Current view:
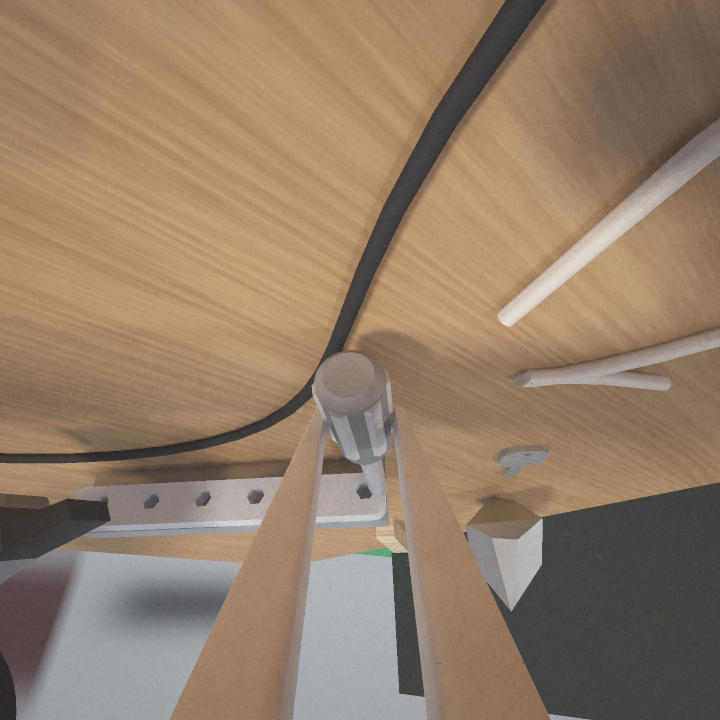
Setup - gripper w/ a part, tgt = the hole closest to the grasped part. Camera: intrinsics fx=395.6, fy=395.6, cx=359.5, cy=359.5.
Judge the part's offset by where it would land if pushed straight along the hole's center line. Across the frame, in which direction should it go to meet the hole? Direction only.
left
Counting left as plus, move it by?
6.9 mm
